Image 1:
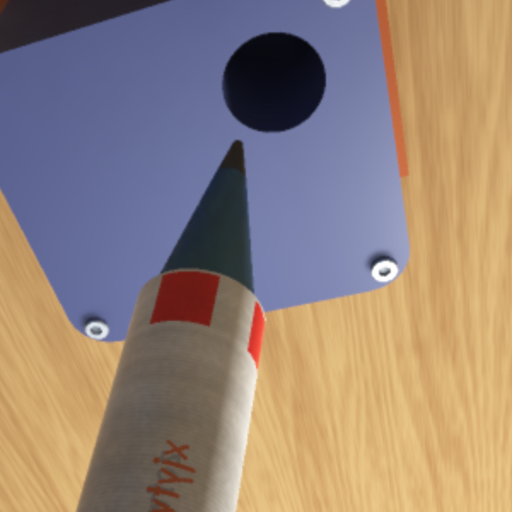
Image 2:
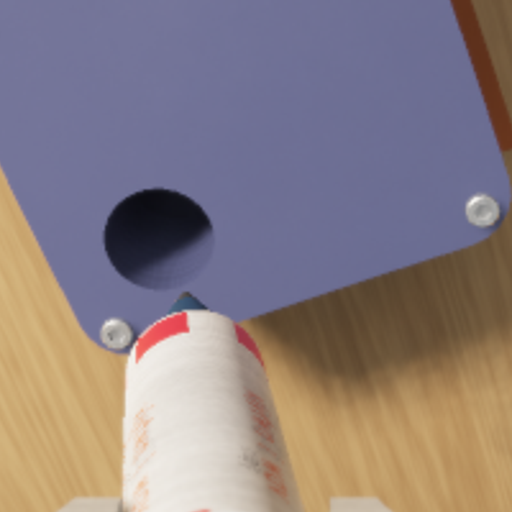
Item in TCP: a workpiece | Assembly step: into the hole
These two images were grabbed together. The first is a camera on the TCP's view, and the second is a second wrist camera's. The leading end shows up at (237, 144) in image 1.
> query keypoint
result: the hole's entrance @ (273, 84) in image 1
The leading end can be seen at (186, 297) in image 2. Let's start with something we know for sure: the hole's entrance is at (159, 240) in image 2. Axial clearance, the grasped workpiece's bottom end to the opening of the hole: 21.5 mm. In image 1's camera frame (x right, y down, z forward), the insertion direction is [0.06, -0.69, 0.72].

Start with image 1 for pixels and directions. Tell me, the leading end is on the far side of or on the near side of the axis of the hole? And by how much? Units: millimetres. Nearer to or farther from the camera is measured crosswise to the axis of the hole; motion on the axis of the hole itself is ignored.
1 mm to the near side
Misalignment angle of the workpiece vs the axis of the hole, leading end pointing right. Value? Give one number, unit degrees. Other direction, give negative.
8
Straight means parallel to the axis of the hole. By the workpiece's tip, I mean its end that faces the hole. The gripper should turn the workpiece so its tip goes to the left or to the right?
So the tip goes to the left.
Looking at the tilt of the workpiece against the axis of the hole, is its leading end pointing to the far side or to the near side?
near side
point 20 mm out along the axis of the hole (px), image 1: (277, 140)
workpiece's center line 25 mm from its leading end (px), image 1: (212, 261)
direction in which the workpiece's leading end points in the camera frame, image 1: [0.18, -0.79, 0.58]
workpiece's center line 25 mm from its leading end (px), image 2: (192, 351)
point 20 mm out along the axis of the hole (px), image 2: (145, 294)
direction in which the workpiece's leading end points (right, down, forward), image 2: [-0.11, -0.41, 0.91]
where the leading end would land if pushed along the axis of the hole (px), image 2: (196, 238)
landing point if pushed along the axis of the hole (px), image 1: (238, 83)
